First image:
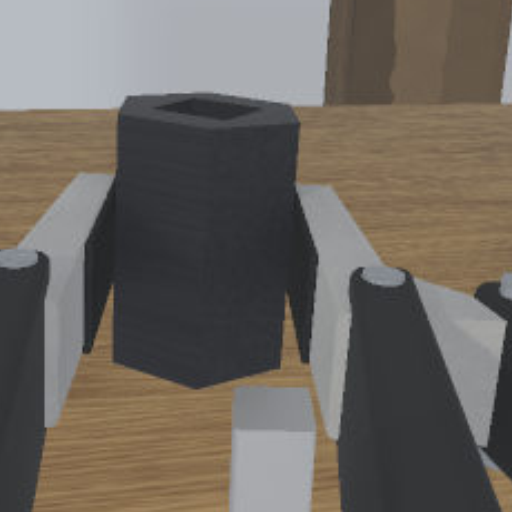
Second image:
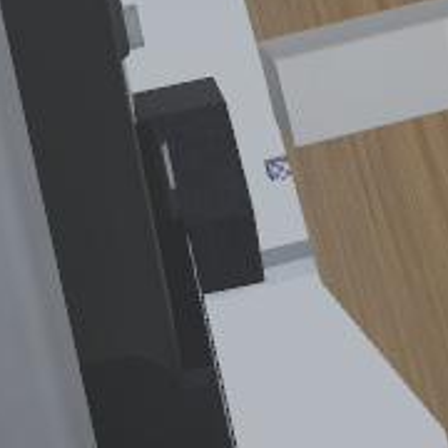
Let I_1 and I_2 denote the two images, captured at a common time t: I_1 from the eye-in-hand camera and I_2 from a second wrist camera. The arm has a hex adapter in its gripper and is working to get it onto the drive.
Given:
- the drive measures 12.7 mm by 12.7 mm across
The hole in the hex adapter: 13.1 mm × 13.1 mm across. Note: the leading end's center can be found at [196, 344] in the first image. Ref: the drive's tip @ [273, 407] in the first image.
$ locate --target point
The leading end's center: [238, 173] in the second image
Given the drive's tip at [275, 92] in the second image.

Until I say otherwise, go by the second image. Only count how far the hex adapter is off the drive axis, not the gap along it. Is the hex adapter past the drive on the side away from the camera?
Yes

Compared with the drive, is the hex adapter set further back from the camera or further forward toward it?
Further back

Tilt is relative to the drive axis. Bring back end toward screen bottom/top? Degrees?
Toward screen bottom, 2°

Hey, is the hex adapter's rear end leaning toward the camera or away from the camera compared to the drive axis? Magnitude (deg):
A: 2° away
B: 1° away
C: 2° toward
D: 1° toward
A

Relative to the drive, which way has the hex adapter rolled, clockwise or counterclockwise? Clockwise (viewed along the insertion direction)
Clockwise
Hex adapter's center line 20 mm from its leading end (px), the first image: [202, 230]
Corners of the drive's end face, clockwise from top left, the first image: [233, 385], [308, 387], [317, 431], [235, 430]
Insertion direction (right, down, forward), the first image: [-0.03, 0.95, 0.30]
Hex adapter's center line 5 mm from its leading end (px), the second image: [206, 180]
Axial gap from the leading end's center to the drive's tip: 7.3 mm
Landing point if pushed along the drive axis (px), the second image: [284, 161]
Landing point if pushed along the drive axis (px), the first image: [195, 383]

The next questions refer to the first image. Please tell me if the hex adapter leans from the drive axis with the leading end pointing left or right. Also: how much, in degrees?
Left, 1°

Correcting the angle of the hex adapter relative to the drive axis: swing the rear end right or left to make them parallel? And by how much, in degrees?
Left, 1°
